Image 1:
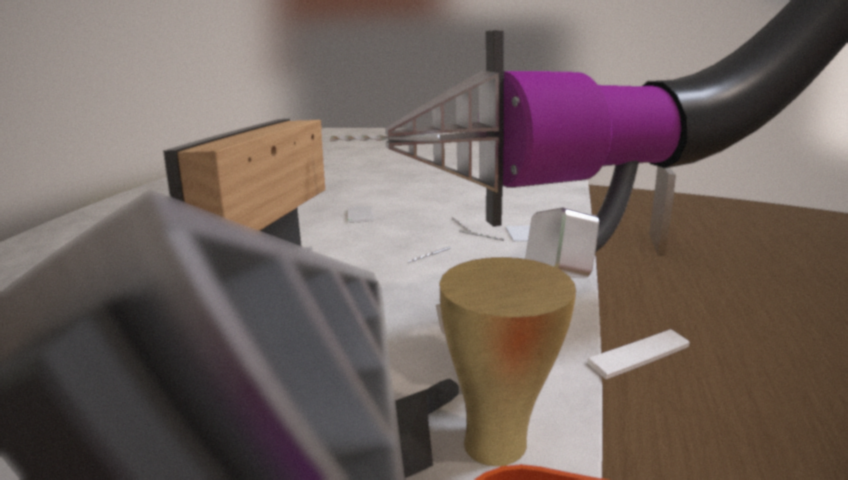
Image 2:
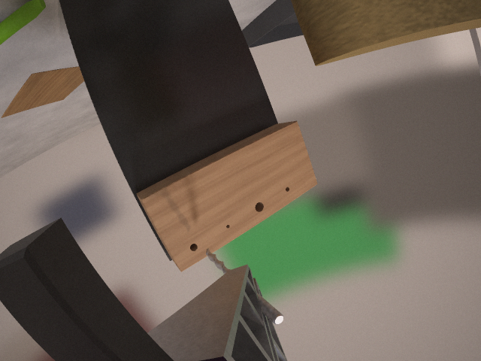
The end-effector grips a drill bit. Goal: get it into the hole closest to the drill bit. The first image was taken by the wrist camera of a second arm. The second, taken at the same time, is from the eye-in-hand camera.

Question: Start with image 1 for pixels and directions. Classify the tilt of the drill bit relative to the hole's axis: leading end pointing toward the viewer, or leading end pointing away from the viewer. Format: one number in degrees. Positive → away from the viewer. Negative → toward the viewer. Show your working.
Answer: Leading end at (330, 138)
50 mm back along its center line: (427, 137)
If it were straight, that would be at (426, 138)
The difference has a component of 1.0 px away from the viewer
At about 0.5 px/mm, that's 1.0 / 0.5 = 2.0 mm
Its tail end leans asin(2.0 / 50) = 2° that way, so its leading end points toward the viewer
=> -2

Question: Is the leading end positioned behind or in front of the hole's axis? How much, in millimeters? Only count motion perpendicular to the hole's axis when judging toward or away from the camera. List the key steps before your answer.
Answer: Image 1: leading end at (330, 138), hole at (312, 137)
Image 2: leading end at (207, 251), hole at (193, 247)
Let g be the gap along the axis, d the offset away from image 1's camera, and s the offset downward in image 1
s ≈ 0.6 mm
In image 1 it looks 9.2 mm out along the axis: 0.89 g + 0.46 d = 9.2
In image 2 it looks -2.7 mm across the axis (down is positive): 0.9 d - 0.43 s = -2.7
Solving: g = 11.7 mm, d = -2.7 mm
=> in front, 2.7 mm
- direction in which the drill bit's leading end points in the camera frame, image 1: [-0.98, -0.05, 0.20]
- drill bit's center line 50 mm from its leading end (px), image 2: (268, 310)
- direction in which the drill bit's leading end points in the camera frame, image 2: [-0.44, -0.11, 0.89]
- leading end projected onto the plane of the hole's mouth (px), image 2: (198, 244)
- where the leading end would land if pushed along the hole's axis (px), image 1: (310, 138)

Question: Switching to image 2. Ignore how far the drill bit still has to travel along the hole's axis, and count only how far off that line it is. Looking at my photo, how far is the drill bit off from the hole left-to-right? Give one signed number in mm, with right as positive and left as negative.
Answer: +2.4 mm

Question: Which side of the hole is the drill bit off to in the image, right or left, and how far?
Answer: Right, 2.4 mm
